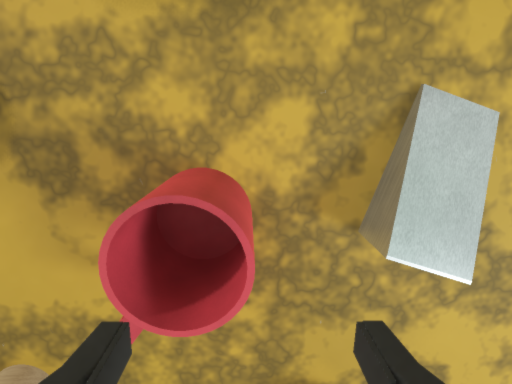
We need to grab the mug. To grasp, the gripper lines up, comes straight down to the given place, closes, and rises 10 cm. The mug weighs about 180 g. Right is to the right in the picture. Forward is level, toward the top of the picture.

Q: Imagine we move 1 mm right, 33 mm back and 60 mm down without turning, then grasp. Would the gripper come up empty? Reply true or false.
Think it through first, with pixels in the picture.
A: Open fingertips: (181, 311) and (313, 311)
Their height above the table: 61 mm
Way in: a finger hits the mug at (169, 328).
Answer: true

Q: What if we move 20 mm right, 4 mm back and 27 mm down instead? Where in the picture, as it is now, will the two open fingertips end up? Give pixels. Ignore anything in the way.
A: (206, 298) and (378, 298)

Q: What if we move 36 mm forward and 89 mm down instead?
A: (183, 177) and (305, 178)

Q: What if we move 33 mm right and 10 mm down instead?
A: (237, 315) and (434, 314)

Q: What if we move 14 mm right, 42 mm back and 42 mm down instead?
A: (200, 348) and (344, 347)

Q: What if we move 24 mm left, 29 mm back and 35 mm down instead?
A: (112, 338) and (270, 337)

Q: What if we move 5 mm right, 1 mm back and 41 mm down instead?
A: (176, 273) and (332, 274)

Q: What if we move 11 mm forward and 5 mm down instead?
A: (133, 299) and (351, 298)
